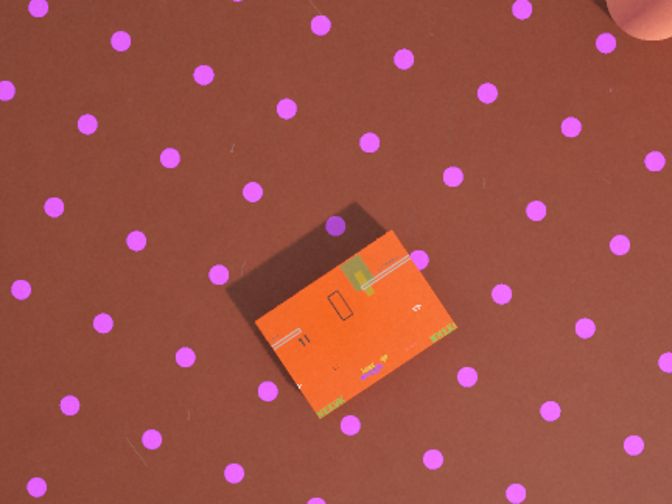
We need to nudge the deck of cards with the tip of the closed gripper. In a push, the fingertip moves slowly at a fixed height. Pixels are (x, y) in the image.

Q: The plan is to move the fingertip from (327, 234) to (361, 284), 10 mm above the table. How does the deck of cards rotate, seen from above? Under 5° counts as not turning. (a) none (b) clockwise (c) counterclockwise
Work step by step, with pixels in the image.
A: In the image, it goes mostly down.
The center of mass is at (355, 322).
The push's line passes right of the center of mass.
Pushing down, right of the center of mass, turns it clockwise.
Answer: b
